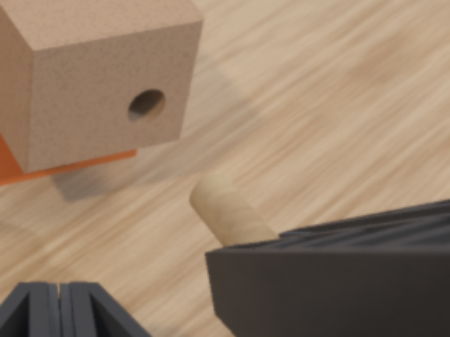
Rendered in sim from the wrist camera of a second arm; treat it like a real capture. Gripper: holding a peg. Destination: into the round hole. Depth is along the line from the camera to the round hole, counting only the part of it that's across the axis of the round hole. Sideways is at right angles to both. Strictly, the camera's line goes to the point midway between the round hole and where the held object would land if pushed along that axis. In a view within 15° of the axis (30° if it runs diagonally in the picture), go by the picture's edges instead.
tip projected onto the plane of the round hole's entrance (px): (145, 110)
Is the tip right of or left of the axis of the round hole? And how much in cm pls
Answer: 0.05 cm left
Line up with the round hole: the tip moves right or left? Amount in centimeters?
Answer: 0.05 cm right
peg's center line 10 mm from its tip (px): (233, 221)
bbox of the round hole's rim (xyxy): [127, 88, 165, 125]
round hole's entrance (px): (146, 107)
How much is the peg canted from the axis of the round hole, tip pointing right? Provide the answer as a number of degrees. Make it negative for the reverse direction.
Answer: -1
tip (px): (206, 188)
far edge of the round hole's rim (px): (155, 119)
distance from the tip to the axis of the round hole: 0.06 cm
